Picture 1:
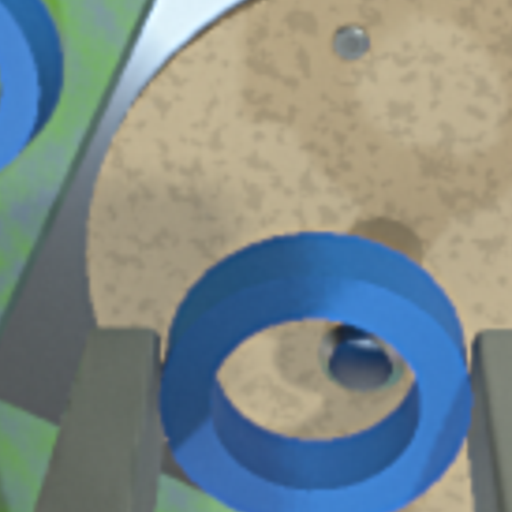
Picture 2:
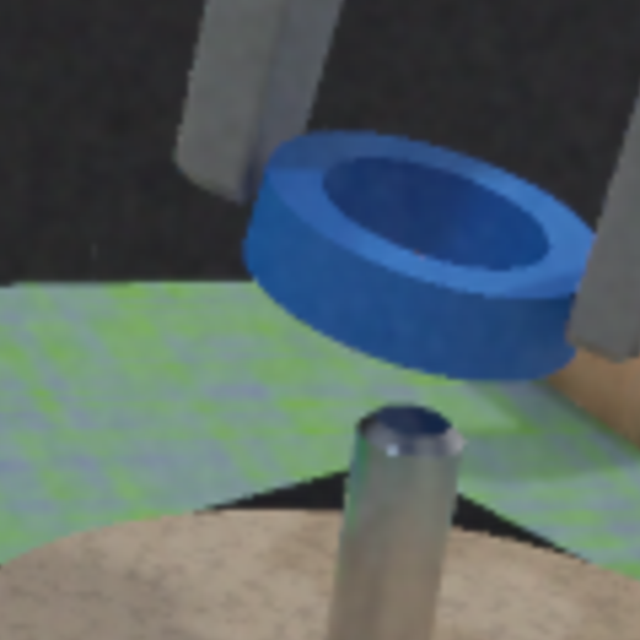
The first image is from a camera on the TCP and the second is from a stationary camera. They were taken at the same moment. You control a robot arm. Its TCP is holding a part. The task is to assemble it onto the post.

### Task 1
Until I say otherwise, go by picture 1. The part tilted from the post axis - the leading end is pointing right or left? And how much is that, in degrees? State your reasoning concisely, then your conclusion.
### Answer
Leading end at (316,358)
10 mm back along its center line: (315,419)
If it were straight, that would be at (301,419)
The difference has a component of 13.6 px right
At about 10.4 px/mm, that's 13.6 / 10.4 = 1.3 mm
Its tail end leans asin(1.3 / 10) = 7° that way, so its leading end points left
=> 7° left
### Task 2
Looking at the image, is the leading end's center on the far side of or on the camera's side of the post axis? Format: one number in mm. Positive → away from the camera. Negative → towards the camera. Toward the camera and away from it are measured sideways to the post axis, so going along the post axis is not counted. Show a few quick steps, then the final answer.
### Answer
Picture 1: leading end at (316,358), post at (360,365)
Picture 2: leading end at (410,298), post at (412,420)
Let g be the gap along the axis, d the offset away from picture 1's camera, and s the offset to the right in picture 1
s ≈ -4.6 mm
In picture 1 it looks 0.2 mm out along the axis: 0.59 g + 0.8 d + 0.02 s = 0.2
In picture 2 it looks 10.2 mm out along the axis: 0.93 g - 0.34 d - 0.16 s = 10.2
Solving: g = 8.1 mm, d = -5.6 mm
=> -5.6
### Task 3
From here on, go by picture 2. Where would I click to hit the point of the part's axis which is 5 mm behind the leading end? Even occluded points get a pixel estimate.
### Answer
(426,246)
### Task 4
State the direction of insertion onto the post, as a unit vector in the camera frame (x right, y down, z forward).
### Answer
[-0.16, 0.83, 0.53]
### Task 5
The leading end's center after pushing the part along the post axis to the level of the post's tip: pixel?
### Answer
(397,385)
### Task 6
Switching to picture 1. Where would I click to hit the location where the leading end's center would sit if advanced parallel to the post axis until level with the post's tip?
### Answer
(326,313)
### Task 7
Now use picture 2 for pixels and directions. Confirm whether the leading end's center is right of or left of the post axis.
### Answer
Left
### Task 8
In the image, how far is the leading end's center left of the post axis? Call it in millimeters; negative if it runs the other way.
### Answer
1.8
